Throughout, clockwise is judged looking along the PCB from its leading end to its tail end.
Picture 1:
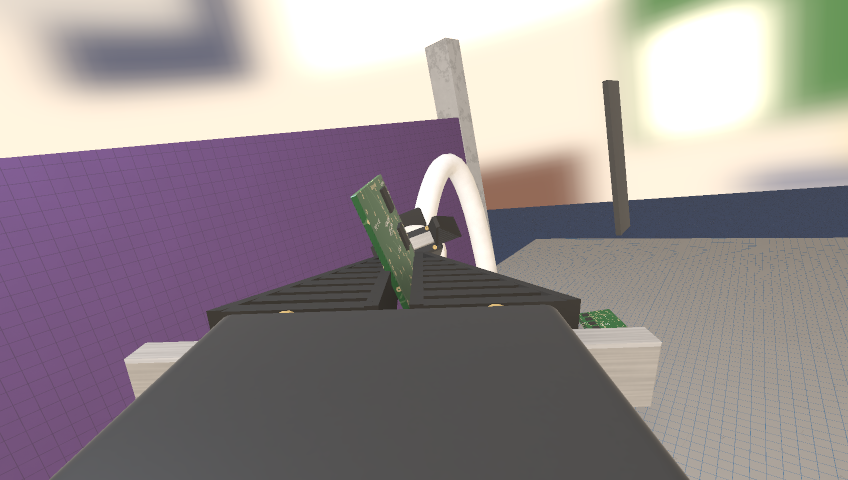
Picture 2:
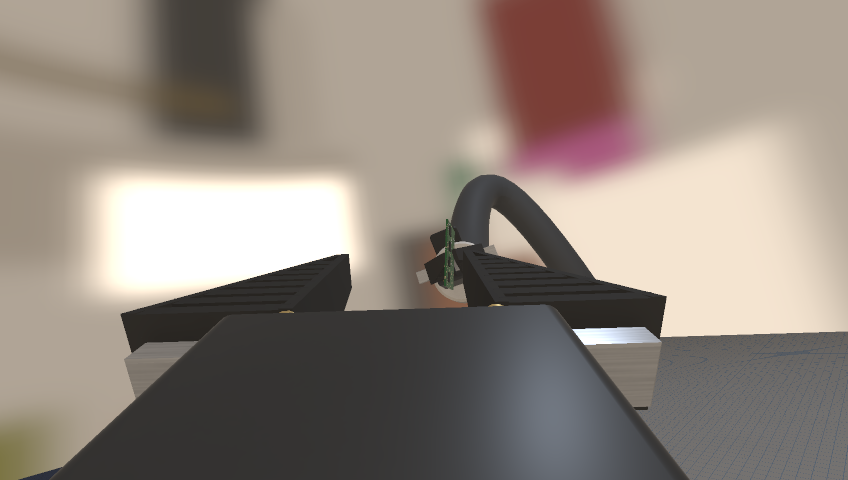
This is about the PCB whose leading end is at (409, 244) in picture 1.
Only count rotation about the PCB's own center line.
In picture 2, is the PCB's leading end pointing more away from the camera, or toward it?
Toward
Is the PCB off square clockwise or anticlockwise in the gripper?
Clockwise
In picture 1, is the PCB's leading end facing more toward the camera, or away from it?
Away
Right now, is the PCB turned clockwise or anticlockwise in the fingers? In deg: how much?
Clockwise, 20.8 degrees
